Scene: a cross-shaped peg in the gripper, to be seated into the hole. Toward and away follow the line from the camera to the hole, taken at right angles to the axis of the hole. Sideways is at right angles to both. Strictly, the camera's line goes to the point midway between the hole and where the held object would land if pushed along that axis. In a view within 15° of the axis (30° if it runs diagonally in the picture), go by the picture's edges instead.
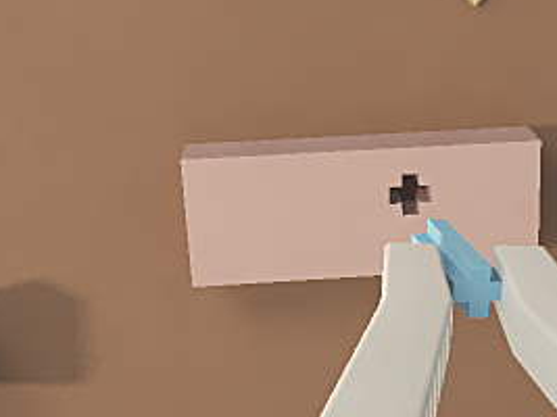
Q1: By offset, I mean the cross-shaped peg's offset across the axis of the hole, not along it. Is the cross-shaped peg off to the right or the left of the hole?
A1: It's off to the right.

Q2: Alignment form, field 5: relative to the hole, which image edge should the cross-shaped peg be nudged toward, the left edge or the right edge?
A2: Left edge

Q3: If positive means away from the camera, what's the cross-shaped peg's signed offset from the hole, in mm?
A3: -3 mm

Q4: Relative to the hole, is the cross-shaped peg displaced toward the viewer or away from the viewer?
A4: Toward the viewer

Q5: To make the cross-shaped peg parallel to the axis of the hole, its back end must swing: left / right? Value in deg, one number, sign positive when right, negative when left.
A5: -8
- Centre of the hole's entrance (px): (410, 194)
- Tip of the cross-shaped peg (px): (435, 241)
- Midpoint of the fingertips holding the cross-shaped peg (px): (464, 270)
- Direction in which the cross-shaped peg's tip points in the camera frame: [-0.21, -0.24, 0.95]
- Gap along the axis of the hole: 37 mm
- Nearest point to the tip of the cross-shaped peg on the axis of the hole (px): (434, 254)
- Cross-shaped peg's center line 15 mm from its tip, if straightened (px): (447, 271)
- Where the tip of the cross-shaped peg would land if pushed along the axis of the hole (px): (410, 183)
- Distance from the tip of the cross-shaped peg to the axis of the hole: 3 mm
